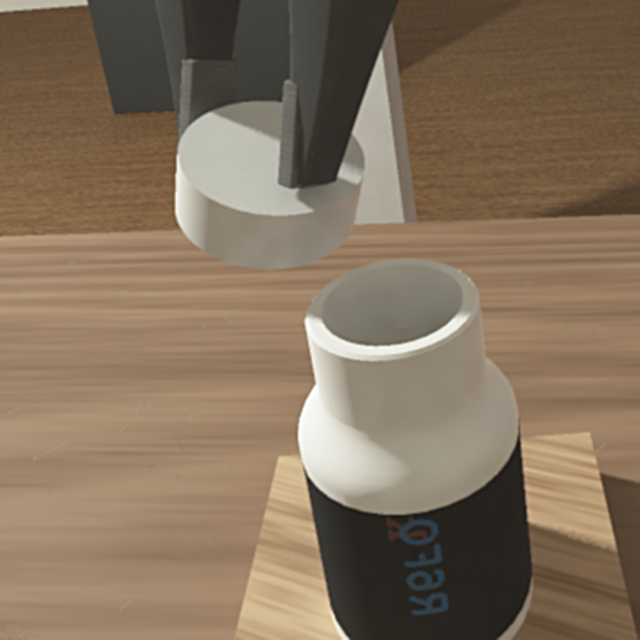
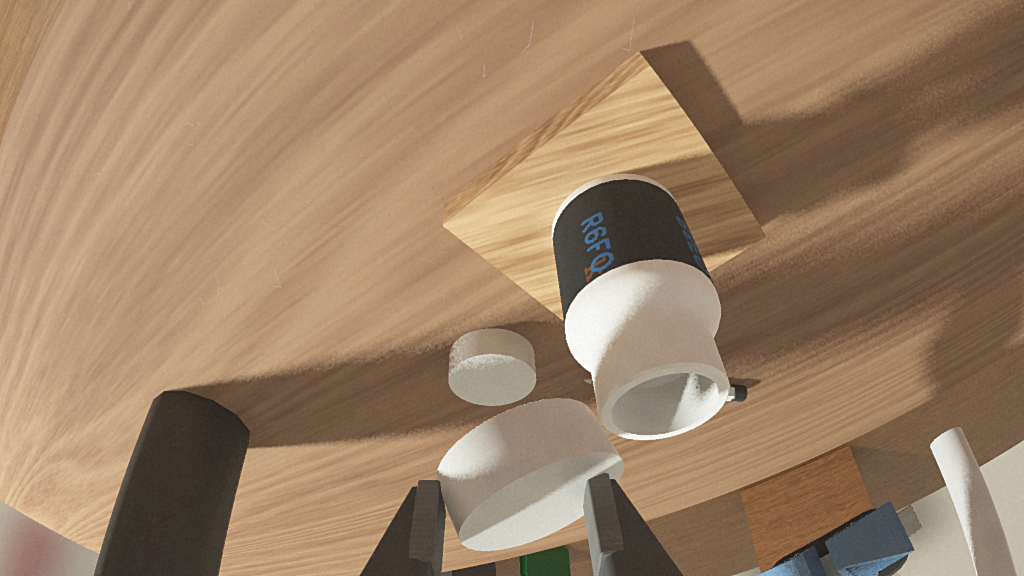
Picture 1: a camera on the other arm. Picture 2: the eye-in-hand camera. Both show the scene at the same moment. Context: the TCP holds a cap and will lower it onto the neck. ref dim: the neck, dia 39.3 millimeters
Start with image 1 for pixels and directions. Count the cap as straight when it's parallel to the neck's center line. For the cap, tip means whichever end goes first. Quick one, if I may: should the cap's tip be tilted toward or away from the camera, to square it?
Toward
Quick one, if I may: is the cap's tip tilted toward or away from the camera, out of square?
Away
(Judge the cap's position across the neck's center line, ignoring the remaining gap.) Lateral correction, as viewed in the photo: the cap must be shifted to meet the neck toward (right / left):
Right
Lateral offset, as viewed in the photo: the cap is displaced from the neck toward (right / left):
Left
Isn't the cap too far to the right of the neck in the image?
No
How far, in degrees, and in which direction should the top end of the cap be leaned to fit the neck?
14° to the left
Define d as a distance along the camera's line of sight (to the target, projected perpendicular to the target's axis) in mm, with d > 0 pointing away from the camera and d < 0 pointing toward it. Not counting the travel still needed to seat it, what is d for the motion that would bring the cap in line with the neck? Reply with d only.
-35.0
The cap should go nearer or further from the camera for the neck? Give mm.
Nearer, 35.0 mm.
